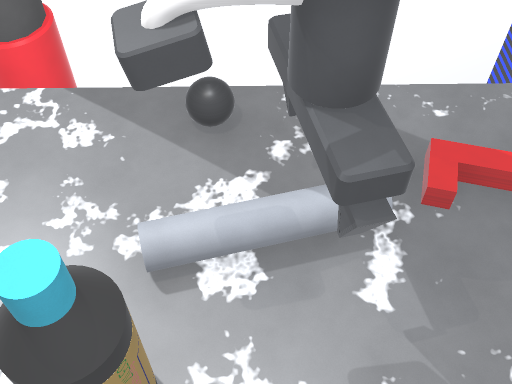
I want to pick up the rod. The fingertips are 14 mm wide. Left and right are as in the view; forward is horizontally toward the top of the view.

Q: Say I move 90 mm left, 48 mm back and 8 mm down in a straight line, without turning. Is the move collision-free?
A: Yes
